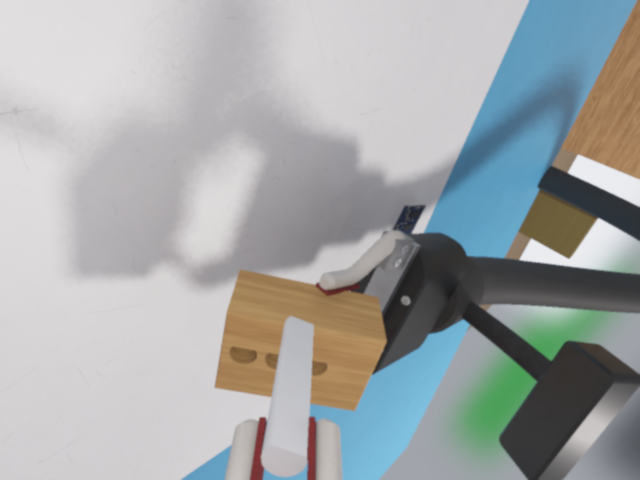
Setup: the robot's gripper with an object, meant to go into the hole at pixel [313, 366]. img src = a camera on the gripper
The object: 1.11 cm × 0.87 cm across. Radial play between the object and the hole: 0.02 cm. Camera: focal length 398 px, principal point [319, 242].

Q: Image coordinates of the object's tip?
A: [298, 326]
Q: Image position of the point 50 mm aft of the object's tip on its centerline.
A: [287, 432]
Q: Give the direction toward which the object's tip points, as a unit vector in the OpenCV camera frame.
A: [0.01, -0.35, 0.94]
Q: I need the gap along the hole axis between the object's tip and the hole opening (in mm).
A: 3.0 mm
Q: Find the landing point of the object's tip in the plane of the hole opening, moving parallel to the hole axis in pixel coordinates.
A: [299, 321]
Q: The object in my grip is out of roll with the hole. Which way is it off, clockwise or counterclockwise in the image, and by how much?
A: Clockwise, by 10°.
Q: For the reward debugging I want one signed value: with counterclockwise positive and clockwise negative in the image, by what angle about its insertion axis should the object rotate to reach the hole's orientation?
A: 10°
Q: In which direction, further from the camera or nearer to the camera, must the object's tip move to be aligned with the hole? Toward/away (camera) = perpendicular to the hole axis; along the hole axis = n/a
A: Further
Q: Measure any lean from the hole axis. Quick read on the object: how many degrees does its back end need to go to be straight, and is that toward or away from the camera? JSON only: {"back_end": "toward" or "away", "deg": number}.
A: {"back_end": "away", "deg": 10}
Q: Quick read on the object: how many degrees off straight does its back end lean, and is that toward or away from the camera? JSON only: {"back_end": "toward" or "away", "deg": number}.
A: {"back_end": "toward", "deg": 10}
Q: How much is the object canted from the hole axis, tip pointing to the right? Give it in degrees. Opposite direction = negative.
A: 1
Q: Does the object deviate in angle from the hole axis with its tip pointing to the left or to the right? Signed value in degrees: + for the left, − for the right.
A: -1
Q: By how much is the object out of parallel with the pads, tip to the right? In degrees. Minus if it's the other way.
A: 1
